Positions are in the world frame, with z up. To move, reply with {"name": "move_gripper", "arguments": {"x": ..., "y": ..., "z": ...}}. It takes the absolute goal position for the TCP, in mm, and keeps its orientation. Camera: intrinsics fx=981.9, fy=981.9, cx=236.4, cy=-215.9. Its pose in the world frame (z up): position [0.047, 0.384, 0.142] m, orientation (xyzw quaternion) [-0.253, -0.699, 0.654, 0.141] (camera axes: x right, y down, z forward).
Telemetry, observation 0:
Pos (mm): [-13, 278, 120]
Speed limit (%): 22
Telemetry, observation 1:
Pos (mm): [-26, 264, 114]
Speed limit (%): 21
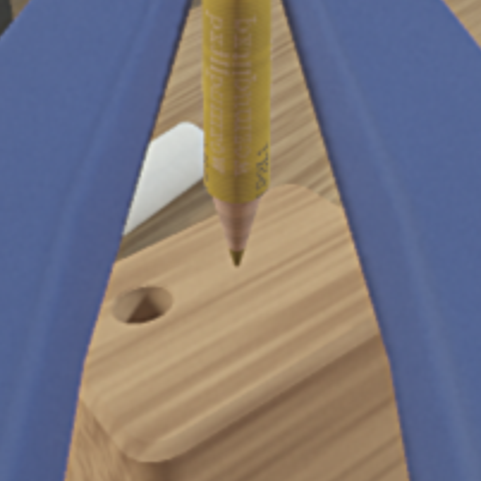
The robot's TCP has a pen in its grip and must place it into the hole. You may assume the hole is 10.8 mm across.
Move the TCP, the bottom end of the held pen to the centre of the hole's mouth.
{"name": "move_gripper", "arguments": {"x": -19, "y": 240, "z": 99}}
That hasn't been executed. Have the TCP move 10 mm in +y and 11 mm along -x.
{"name": "move_gripper", "arguments": {"x": -37, "y": 274, "z": 114}}
